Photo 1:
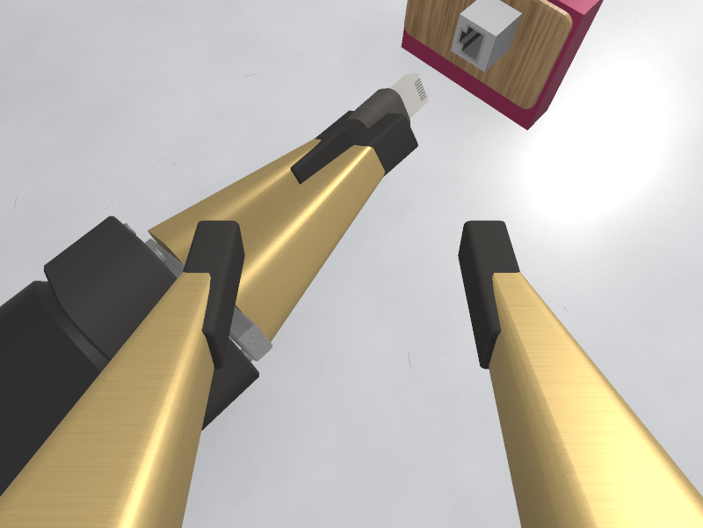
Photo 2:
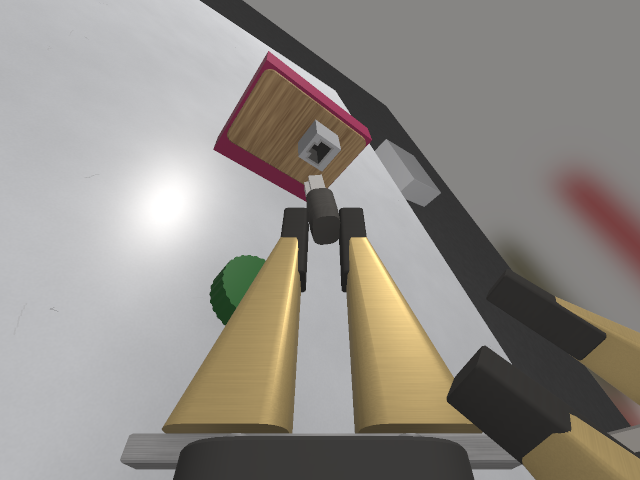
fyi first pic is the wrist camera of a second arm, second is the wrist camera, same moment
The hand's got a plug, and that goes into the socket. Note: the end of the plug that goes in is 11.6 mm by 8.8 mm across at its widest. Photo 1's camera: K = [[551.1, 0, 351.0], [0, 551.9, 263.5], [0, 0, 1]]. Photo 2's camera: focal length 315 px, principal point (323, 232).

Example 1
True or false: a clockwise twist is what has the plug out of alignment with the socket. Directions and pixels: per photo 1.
False

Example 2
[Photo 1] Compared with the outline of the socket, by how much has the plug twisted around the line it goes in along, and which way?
Anticlockwise, 38°.

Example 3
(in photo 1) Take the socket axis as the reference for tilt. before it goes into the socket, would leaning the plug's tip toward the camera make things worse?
no

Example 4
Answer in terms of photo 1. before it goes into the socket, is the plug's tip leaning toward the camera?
no

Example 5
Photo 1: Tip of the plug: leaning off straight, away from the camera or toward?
Away

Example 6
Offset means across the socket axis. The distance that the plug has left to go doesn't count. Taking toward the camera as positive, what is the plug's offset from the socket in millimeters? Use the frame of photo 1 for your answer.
-3.9 mm

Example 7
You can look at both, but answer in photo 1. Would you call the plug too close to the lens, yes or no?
No
